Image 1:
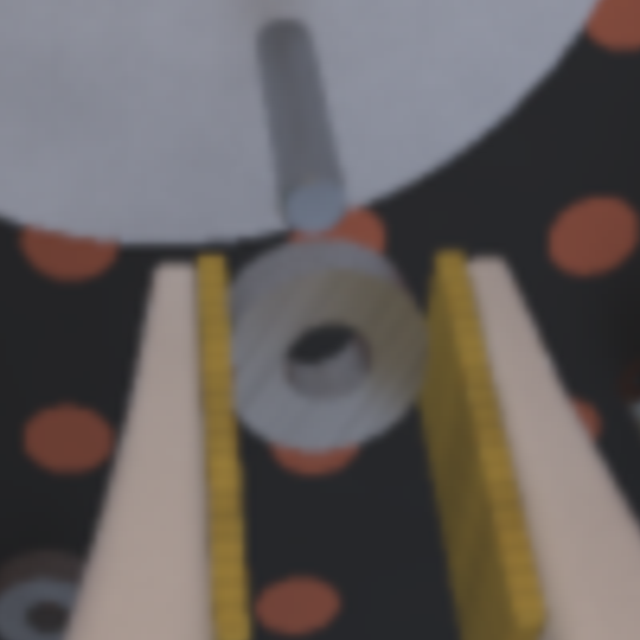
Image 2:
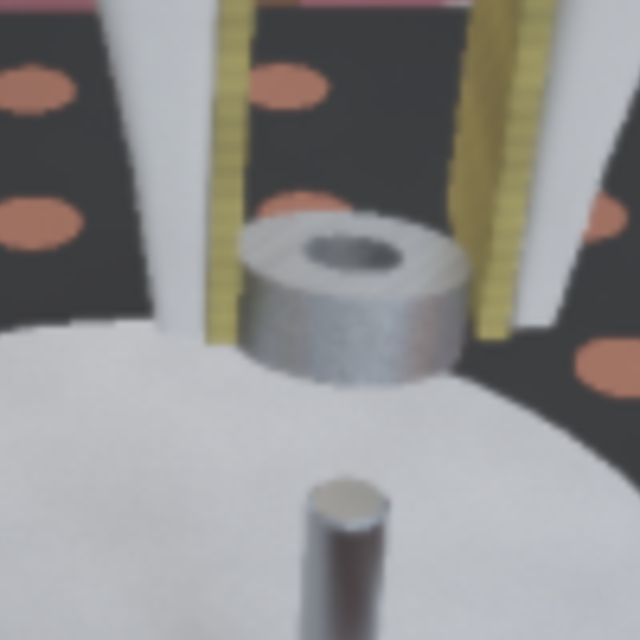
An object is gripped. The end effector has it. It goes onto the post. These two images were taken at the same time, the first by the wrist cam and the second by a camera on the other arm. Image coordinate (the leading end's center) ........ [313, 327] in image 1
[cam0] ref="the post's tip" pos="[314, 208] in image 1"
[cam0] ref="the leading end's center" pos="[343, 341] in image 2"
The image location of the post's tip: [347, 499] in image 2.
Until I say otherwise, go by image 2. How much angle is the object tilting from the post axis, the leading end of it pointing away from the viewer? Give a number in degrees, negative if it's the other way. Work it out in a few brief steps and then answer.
If it were straight, the object would be seen about 56° from end-on
It's seen about 68° from end-on
Its tail end leans 68 - 56 = 12° away from the viewer, so its leading end points toward the viewer
So: -12
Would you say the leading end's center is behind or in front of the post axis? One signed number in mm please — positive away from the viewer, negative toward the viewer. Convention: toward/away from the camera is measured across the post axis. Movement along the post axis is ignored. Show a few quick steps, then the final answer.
Image 2: leading end at [343, 341], post at [347, 499]
Image 1: leading end at [313, 327], post at [314, 208]
Let g be the gap along the axis, d the offset away from image 2's camera, and s the offset to the right in image 2
s ≈ -1.2 mm
In image 2 it looks 12.6 mm out along the axis: 0.8 g + 0.6 d = 12.6
In image 1 it looks 11.3 mm out along the axis: 0.55 g - 0.78 d + 0.29 s = 11.3
Solving: g = 17.6 mm, d = -2.5 mm
So: -2.5
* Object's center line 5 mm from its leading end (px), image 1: [323, 350]
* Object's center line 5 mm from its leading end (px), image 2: [349, 282]
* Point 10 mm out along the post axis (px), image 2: [354, 402]
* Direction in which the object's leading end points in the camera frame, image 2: [-0.08, 0.88, 0.46]
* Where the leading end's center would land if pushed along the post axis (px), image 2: [332, 515]
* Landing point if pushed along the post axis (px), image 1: [297, 226]
